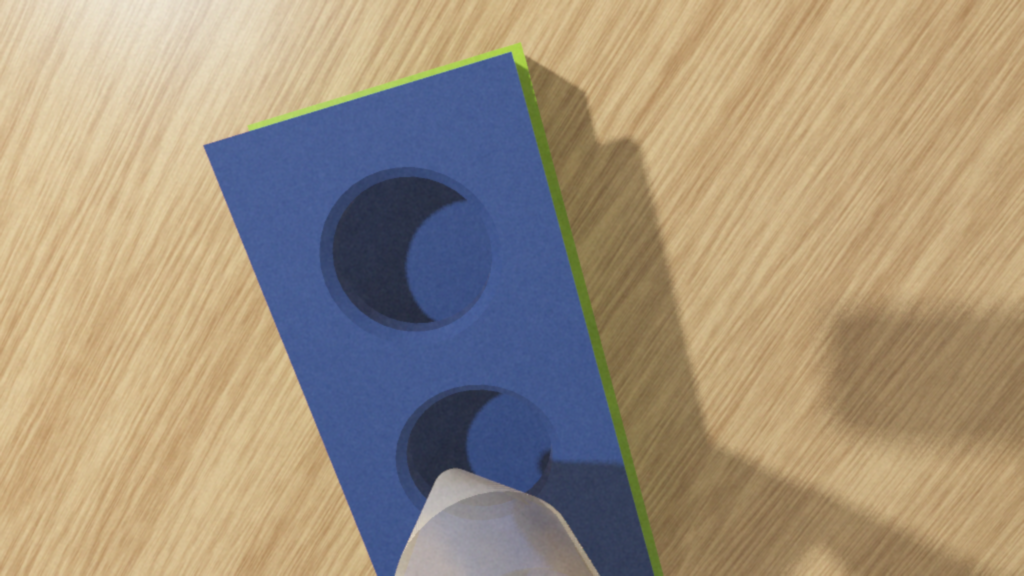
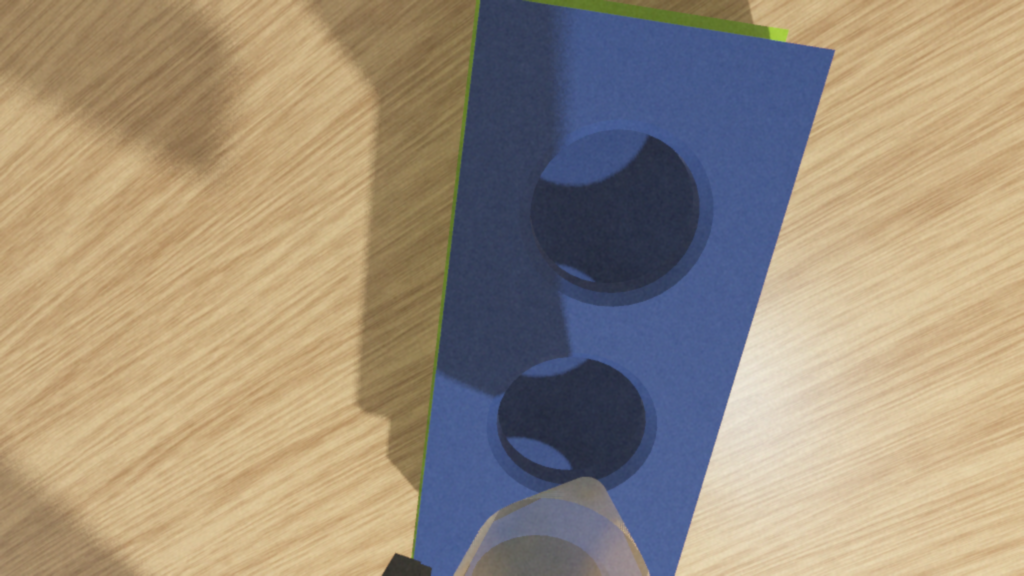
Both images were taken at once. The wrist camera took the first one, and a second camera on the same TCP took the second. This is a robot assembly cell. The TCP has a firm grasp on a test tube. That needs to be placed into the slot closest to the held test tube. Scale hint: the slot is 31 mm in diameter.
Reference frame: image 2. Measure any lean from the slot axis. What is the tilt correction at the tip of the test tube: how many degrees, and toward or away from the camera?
9° toward the camera

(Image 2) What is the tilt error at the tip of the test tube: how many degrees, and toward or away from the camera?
9° away from the camera

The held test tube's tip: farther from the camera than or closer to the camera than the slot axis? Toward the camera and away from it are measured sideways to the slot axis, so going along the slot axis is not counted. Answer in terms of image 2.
farther

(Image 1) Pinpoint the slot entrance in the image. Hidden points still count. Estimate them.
(479, 461)

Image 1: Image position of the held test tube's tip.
(452, 485)

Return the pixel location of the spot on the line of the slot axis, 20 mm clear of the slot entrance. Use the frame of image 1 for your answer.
(474, 519)

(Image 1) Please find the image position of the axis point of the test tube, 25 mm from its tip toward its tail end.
(486, 571)

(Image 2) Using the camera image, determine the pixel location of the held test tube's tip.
(588, 494)

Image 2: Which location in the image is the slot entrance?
(571, 428)

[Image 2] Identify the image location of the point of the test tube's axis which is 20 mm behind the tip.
(565, 559)

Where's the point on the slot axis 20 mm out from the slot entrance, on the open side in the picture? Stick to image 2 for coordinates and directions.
(578, 491)

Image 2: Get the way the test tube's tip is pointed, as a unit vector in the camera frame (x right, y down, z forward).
[0.28, -0.24, 0.93]

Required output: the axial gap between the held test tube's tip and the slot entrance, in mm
14.5 mm

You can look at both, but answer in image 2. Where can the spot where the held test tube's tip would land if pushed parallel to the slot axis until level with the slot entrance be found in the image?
(582, 448)

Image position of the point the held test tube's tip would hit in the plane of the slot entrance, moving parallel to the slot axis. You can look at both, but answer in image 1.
(458, 447)

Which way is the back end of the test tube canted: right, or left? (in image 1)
It's canted right.

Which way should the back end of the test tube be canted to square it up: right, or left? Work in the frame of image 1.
It should be canted left.

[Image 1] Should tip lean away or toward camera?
toward

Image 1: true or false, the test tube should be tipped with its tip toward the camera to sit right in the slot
true
